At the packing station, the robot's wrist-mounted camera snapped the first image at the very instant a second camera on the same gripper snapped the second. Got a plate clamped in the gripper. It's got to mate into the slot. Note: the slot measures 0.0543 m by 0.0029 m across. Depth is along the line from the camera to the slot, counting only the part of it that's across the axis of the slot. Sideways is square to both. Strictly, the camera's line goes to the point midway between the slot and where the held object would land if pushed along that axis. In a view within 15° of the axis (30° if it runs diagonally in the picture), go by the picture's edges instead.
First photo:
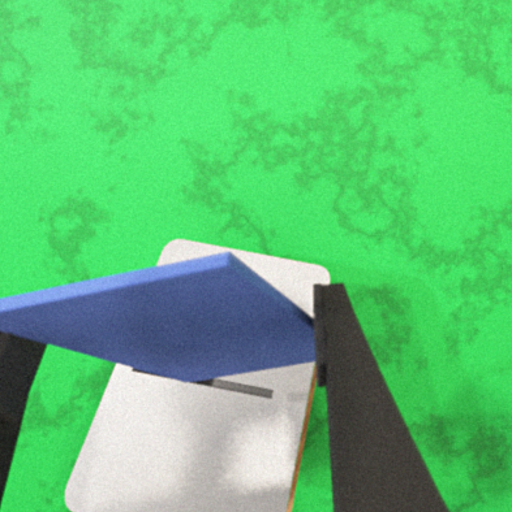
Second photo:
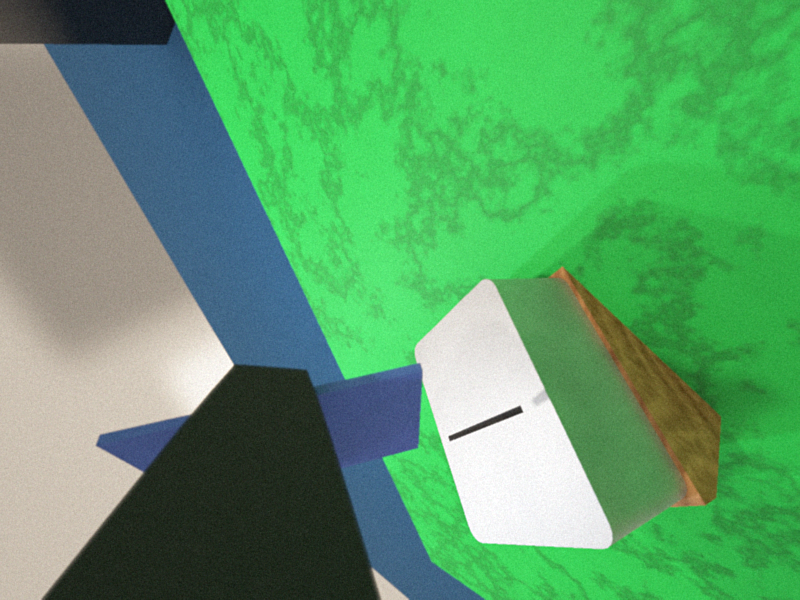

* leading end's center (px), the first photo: x=265, y=365
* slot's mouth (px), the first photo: x=202, y=380
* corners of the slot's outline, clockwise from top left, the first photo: x=134, y=362, x=273, y=390, x=271, y=398, x=130, y=371
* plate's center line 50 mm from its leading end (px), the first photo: x=172, y=323
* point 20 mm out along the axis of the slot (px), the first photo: x=190, y=377
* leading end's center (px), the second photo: x=419, y=412
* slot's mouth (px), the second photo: x=480, y=426
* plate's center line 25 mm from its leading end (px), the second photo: x=340, y=432
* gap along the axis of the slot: 40.7 mm
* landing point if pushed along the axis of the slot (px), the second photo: x=512, y=390
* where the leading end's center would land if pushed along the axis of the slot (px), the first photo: x=275, y=373

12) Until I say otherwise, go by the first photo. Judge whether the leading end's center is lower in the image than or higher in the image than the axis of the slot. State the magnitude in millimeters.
higher, 2.5 mm

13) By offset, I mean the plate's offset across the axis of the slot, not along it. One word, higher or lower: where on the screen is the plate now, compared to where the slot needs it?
higher

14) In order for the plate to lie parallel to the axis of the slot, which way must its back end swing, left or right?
right

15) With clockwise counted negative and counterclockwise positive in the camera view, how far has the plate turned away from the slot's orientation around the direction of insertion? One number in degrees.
+15°

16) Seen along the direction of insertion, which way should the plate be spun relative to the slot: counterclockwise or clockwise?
It should be spun clockwise.

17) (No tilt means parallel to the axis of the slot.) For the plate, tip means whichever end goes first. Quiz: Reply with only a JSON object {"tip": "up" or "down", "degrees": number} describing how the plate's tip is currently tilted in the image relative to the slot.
{"tip": "down", "degrees": 6}

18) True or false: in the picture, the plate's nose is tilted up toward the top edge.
False

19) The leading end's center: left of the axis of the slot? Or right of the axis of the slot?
right

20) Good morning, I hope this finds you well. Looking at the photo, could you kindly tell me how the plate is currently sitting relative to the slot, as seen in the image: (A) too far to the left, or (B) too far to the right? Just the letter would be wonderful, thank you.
B
